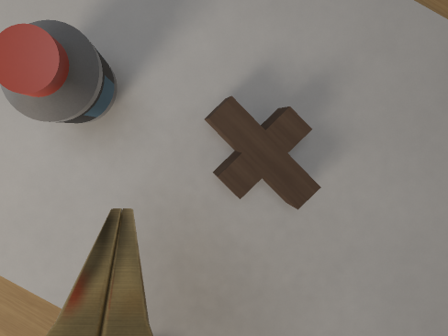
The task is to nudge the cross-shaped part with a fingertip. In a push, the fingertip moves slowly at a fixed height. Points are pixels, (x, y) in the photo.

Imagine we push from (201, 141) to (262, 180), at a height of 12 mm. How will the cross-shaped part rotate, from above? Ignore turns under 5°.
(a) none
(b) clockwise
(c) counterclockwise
c
